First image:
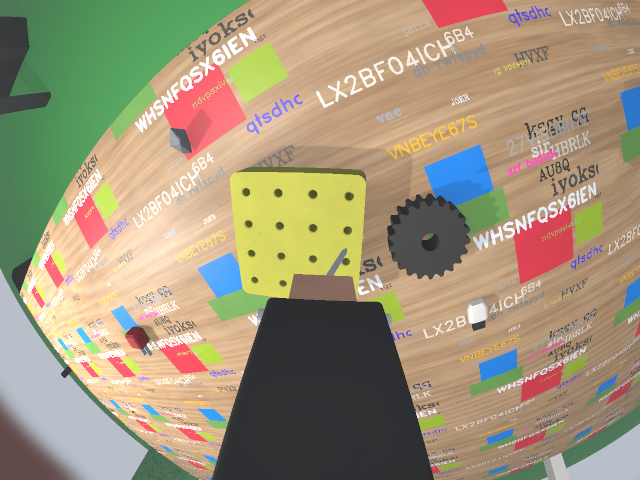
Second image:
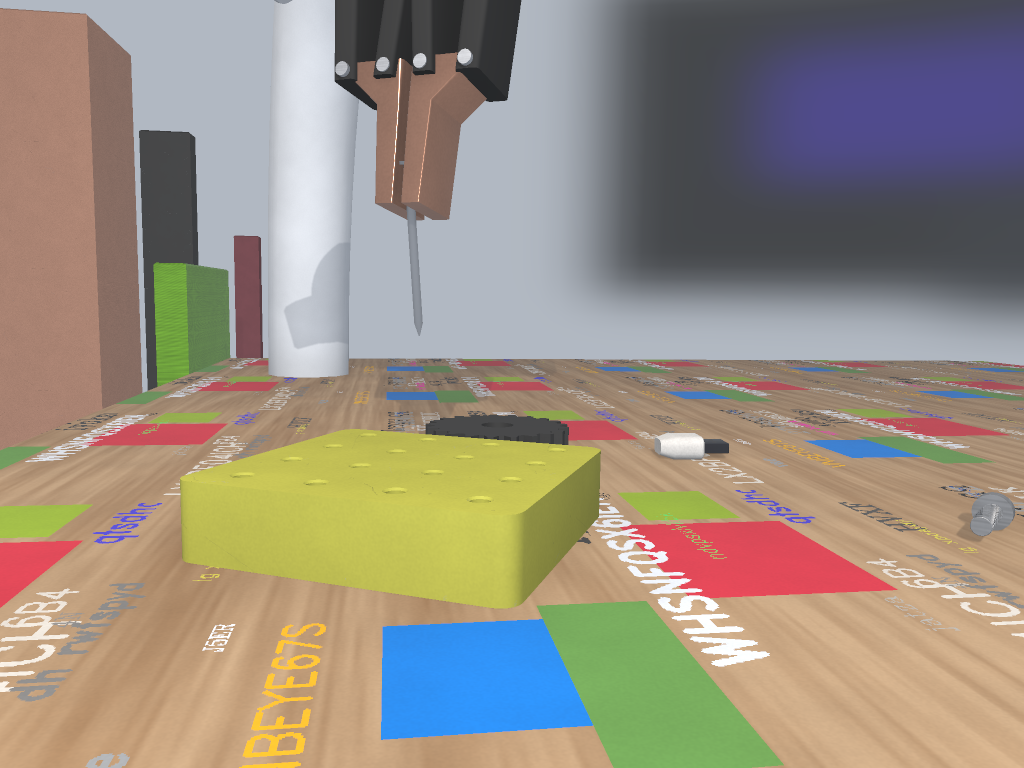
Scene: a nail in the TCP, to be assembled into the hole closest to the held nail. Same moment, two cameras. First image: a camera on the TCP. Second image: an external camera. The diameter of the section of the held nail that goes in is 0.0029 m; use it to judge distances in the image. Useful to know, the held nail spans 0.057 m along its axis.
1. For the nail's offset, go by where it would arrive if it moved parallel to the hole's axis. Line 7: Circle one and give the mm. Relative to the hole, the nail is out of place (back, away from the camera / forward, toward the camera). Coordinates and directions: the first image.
Forward, toward the camera, 4.2 mm
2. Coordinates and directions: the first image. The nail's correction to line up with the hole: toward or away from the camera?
Away
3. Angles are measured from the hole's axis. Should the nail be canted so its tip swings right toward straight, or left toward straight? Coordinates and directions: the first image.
Left
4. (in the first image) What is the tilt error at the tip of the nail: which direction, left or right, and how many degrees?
Right, 10°
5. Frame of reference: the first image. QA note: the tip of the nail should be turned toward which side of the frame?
Left
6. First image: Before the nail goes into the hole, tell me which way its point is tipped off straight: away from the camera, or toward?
Toward
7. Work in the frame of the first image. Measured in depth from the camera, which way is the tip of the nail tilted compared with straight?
Toward the camera
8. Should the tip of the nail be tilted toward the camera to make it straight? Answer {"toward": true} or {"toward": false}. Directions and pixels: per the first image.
{"toward": false}
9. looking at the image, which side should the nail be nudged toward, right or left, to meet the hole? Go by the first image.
left
